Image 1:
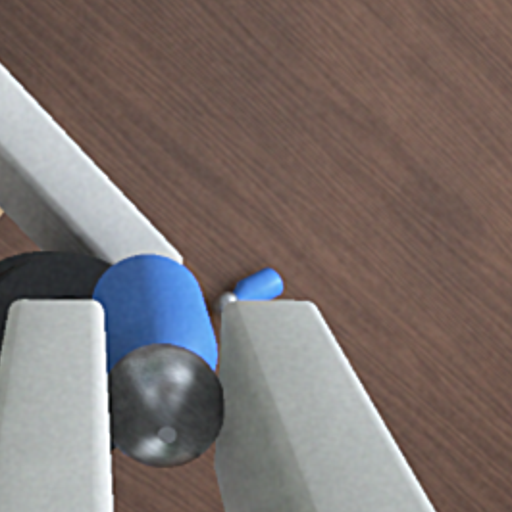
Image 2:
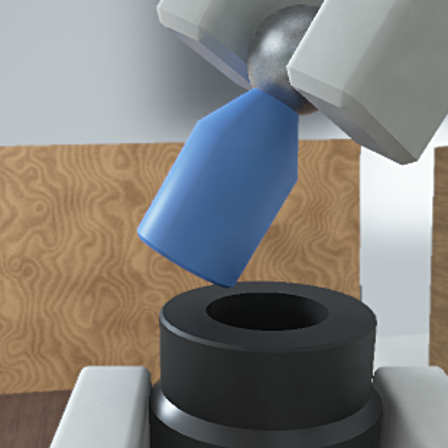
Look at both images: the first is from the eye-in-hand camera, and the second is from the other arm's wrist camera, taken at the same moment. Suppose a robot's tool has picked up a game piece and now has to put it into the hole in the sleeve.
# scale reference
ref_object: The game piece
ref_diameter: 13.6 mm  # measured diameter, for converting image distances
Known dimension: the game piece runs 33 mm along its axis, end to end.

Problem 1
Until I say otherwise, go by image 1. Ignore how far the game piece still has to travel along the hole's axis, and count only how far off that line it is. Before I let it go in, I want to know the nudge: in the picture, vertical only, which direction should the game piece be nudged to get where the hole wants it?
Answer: Down
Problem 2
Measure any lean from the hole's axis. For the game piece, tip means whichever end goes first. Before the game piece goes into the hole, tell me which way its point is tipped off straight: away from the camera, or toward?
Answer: Away
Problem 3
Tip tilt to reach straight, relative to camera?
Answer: 21° toward the camera.
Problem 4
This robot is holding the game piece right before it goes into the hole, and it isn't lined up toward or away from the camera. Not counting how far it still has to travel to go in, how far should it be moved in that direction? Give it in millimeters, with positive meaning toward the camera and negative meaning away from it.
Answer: +9.0 mm
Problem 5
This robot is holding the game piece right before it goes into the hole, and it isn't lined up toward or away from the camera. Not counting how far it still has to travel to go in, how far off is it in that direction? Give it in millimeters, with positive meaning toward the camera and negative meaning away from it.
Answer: -9.0 mm
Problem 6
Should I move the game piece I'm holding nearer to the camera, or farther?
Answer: I should move it nearer.
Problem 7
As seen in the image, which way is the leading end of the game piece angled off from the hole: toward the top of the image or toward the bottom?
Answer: top
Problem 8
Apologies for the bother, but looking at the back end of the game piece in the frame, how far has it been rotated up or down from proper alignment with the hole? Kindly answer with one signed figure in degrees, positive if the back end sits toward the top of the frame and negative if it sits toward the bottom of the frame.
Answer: -23°
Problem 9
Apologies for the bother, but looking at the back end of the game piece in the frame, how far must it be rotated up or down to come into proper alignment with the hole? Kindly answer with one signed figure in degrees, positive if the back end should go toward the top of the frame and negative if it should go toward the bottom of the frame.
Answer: +23°
